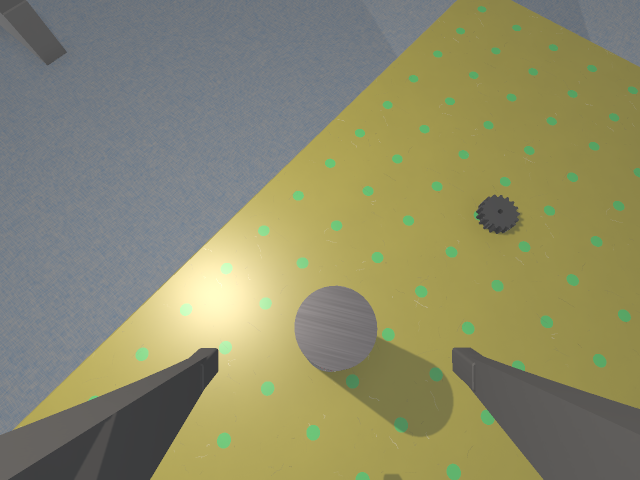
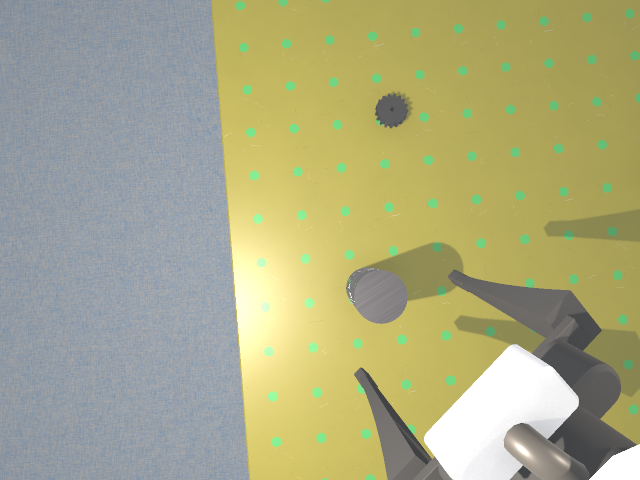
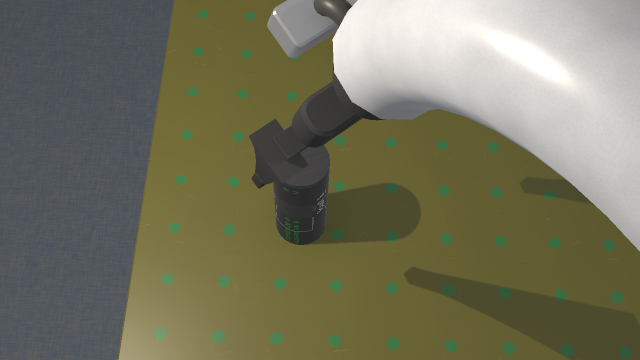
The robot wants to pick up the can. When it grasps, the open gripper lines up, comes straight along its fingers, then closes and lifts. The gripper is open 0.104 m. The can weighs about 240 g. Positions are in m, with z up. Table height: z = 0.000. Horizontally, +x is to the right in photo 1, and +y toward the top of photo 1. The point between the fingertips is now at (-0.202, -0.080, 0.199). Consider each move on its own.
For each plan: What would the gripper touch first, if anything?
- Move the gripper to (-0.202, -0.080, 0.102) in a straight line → Nothing
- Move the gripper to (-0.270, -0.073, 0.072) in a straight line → The can
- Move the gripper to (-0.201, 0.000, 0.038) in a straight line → Nothing
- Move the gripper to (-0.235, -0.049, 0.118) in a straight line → The can
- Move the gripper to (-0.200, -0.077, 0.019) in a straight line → Nothing
